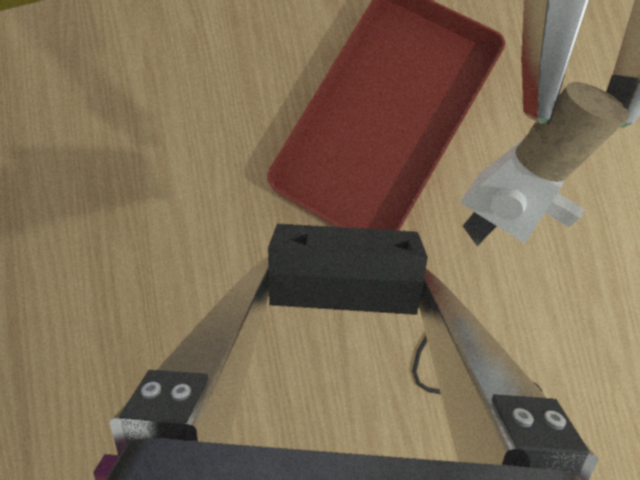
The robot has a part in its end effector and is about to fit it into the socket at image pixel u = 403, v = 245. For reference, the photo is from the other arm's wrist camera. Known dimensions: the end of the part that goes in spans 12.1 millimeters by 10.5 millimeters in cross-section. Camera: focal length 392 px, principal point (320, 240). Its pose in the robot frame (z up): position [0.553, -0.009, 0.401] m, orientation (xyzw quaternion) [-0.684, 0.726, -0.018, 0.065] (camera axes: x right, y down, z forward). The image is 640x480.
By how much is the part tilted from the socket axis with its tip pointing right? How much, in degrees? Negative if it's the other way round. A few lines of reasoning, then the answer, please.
Tip at (475, 234)
50 mm back along its center line: (545, 158)
If it were straight, that would be at (501, 123)
The difference has a component of 43.2 px right
At about 2.87 px/mm, that's 43.2 / 2.87 = 15.1 mm
Its tail end leans asin(15.1 / 50) = 18° that way, so its tip points left
=> -18
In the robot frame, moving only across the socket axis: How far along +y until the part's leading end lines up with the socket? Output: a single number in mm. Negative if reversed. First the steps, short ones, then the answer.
Move right ≈ -30.7 mm, along [-0.27, -0.94, 0.20]
Move farther from the camera ≈ -9.5 mm, along [0.49, -0.31, -0.81]
y: -30.7 × -0.94 + -9.5 × -0.31 = 31.8 mm
=> 31.8
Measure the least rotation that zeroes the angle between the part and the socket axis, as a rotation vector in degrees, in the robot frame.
[-2, 29, 10]
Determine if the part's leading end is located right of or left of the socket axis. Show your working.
Tip at (475, 234), socket at (403, 245)
Gap along the axis ≈ 7.5 mm
Pushed straight in, it lands at (471, 248)
Its miss has a component of 67.7 px right
Scale that way ≈ 2.21 px/mm
Offset = 67.7 / 2.21 = 30.6 mm
=> Right
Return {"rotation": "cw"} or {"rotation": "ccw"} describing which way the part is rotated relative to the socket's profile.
{"rotation": "cw"}
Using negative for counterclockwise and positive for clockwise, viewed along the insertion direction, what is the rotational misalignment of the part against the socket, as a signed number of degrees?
+29°
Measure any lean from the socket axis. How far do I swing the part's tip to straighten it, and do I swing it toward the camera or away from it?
26°, toward the camera
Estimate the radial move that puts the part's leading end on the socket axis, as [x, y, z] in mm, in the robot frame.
[3.5, 31.9, 1.7]
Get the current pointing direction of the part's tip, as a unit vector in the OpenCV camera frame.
[-0.17, 0.53, 0.83]
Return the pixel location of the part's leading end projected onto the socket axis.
(405, 230)
